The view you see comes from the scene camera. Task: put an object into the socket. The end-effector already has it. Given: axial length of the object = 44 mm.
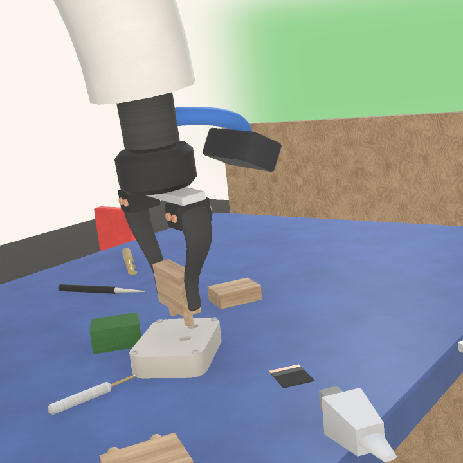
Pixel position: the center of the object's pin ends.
(181, 319)
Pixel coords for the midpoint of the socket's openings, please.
(188, 332)
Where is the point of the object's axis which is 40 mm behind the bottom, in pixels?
(173, 272)
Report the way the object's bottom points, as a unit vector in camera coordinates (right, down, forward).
[0.13, 0.94, 0.31]
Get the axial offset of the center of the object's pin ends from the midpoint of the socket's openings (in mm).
11.2 mm
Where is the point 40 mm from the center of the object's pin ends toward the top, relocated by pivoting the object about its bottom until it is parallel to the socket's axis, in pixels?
(175, 271)
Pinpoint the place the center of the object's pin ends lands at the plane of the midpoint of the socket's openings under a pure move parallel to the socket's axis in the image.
(183, 332)
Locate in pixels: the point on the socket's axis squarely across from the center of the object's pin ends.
(187, 318)
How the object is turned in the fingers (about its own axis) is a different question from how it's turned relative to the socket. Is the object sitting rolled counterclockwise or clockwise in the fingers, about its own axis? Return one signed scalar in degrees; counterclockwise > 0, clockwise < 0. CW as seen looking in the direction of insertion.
-3
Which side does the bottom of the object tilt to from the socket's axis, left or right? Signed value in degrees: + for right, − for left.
2
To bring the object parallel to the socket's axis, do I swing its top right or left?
Right
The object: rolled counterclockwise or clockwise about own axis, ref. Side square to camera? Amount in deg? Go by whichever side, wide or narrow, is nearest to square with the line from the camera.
Counterclockwise, 24°
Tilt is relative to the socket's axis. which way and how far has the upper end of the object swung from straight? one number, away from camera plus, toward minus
-5°
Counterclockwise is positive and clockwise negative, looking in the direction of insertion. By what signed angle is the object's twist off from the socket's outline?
+43°
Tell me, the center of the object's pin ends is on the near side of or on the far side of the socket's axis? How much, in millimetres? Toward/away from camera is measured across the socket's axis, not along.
Far side, 1.1 mm
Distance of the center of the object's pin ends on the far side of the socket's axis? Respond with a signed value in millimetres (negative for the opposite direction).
1.1
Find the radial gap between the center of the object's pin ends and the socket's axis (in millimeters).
4.6 mm
